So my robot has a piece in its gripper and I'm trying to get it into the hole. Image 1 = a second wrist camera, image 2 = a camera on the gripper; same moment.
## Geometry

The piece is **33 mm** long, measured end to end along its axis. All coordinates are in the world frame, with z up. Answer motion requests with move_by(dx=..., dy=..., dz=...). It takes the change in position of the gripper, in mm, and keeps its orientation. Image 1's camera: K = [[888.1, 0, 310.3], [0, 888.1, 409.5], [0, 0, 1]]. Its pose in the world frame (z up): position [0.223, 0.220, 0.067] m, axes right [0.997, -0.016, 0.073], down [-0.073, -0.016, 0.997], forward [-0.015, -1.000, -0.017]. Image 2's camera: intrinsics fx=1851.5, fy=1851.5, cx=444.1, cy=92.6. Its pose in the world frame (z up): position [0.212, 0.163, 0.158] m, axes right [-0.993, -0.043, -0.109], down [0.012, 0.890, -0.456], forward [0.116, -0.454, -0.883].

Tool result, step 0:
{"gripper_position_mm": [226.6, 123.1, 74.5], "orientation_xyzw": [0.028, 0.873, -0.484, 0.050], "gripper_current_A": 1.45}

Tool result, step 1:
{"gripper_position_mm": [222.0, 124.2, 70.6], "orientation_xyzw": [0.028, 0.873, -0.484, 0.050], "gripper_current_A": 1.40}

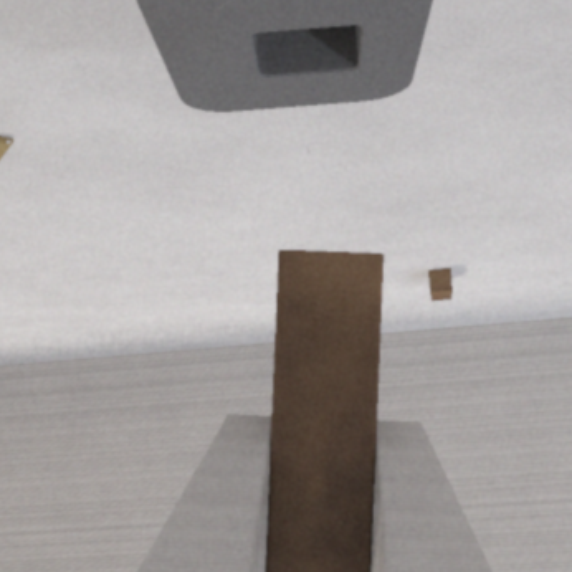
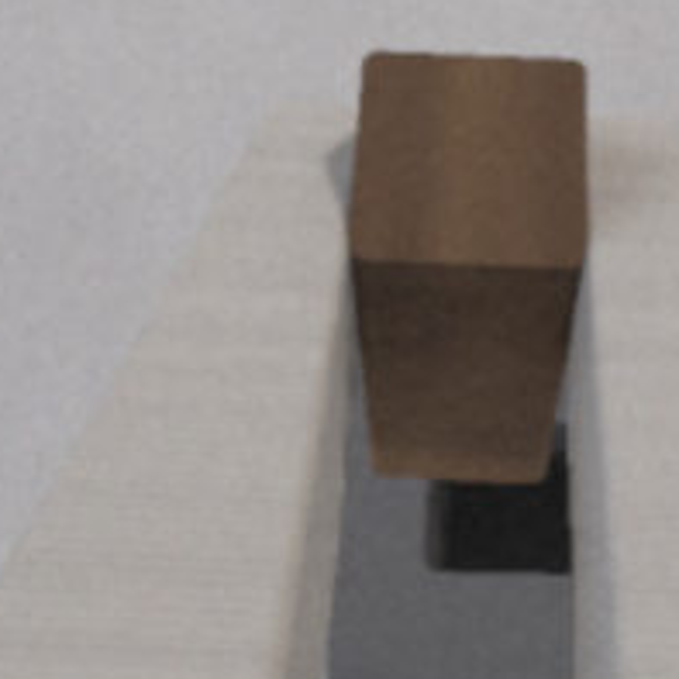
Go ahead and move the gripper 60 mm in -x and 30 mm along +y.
move_by(dx=-60.0, dy=30.0, dz=0.0)

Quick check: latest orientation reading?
[0.028, 0.873, -0.484, 0.050]

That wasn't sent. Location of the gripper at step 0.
[226.6, 123.1, 74.5]
